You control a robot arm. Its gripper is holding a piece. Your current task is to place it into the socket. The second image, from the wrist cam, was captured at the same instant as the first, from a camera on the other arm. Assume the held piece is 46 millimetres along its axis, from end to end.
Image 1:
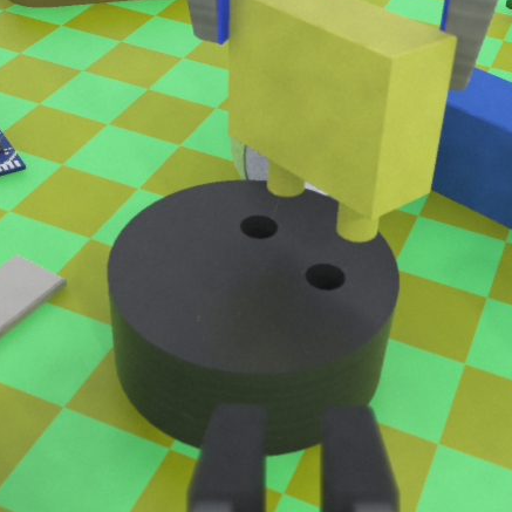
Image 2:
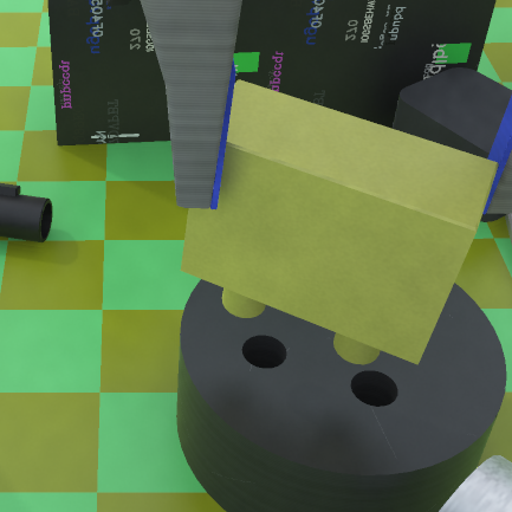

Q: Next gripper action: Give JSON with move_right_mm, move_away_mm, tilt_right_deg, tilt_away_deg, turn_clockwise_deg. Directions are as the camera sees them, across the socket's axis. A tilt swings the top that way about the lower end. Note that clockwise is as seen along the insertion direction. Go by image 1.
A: {"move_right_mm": -5.7, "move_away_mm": 1.2, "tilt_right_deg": 2, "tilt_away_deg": -5, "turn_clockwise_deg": -1}
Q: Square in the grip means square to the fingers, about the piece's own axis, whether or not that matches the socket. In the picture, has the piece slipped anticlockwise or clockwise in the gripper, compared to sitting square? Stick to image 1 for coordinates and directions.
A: clockwise
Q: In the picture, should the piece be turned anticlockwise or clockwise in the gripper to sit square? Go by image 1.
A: anticlockwise
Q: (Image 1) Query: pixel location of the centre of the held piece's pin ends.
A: [319, 209]
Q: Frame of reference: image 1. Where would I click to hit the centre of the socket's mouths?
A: [291, 251]
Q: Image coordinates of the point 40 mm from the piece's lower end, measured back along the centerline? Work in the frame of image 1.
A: [334, 41]
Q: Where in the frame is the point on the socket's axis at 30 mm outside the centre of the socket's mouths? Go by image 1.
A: [301, 146]
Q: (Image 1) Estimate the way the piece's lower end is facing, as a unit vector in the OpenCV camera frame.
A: [-0.05, 0.81, 0.58]
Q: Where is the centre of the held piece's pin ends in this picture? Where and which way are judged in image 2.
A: [298, 324]
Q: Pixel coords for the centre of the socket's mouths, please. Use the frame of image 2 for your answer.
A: [318, 369]
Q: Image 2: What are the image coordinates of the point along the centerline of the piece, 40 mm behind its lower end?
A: [339, 176]
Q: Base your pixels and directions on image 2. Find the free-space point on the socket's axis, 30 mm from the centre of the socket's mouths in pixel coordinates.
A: [337, 264]
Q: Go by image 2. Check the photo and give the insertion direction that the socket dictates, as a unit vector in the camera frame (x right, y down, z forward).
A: [0.02, 0.77, 0.64]
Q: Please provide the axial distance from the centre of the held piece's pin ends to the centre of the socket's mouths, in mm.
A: 14.1 mm
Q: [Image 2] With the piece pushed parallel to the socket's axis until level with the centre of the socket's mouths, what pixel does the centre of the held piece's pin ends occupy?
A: [291, 371]
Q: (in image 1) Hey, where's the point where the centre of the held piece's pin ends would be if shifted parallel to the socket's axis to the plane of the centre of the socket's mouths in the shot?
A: [314, 256]
